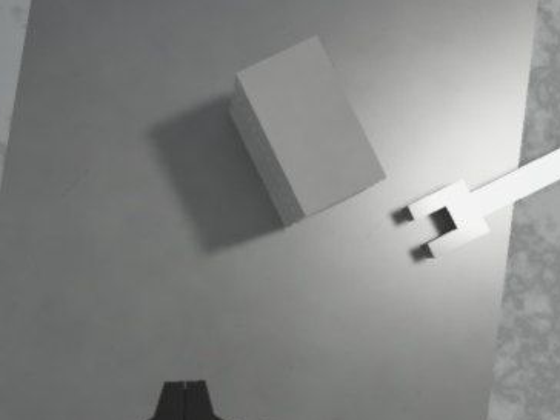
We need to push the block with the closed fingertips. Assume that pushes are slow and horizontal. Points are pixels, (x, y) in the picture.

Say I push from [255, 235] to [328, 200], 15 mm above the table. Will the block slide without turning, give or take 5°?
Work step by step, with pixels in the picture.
In the picture, it goes mostly right.
The center of mass is at [299, 141]. Projected to the push's height, it's at [295, 147].
The push's line passes below the center of mass.
Pushing right, below the center of mass, turns it counterclockwise.
Answer: No
